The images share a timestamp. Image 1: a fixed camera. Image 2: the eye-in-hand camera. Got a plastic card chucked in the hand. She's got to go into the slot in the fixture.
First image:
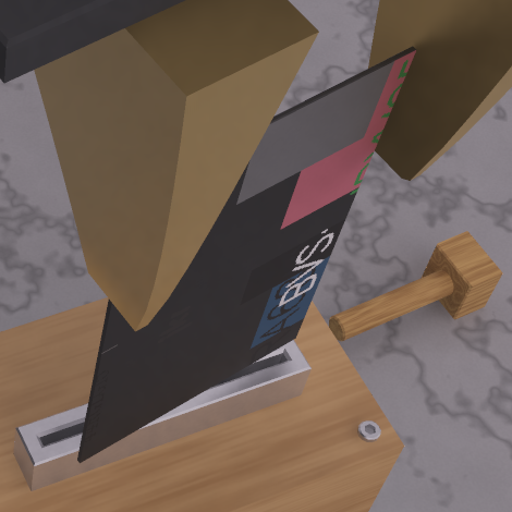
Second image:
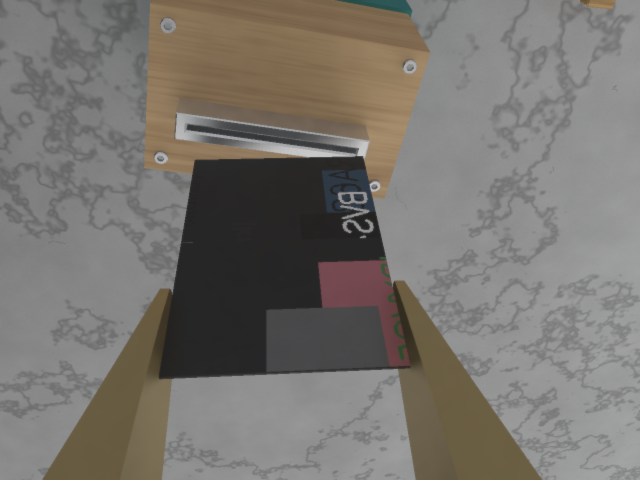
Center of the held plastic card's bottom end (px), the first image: (189, 397)
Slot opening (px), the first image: (166, 396)
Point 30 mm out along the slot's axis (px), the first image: (187, 312)
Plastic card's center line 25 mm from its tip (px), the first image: (210, 331)
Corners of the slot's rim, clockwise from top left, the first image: (40, 435), (282, 351), (287, 359), (45, 443)
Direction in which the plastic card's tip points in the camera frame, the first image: [-0.06, 0.53, 0.84]
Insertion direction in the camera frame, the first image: [-0.05, 0.56, 0.83]
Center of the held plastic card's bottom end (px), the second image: (279, 158)
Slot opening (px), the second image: (273, 140)
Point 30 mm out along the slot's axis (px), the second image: (275, 191)
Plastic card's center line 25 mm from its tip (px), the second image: (281, 204)
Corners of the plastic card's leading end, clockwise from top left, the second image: (199, 159), (358, 155), (358, 158), (199, 161)
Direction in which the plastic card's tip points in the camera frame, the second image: [-0.07, -0.64, 0.77]
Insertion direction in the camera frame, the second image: [-0.08, -0.61, 0.79]
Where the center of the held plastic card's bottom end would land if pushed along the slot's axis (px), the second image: (279, 152)
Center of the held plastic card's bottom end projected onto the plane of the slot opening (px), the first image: (186, 408)
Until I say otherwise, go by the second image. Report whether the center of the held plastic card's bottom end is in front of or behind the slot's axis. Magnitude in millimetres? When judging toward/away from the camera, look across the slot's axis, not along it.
4.4 mm behind
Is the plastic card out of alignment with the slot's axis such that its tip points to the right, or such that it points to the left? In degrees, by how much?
1 deg right
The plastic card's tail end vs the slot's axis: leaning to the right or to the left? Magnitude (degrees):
1 deg left
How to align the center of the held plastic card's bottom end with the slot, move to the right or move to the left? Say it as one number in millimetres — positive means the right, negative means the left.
-1.8
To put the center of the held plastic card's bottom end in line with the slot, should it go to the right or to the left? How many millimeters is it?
1.8 mm left
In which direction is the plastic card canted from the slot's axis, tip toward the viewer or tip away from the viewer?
Toward
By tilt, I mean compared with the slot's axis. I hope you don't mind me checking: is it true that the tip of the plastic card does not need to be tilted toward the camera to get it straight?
Yes
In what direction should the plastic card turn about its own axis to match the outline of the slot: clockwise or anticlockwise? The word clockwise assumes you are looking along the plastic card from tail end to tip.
Clockwise
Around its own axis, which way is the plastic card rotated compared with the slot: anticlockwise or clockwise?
Anticlockwise
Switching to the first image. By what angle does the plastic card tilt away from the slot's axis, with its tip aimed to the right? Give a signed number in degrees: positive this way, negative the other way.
-1
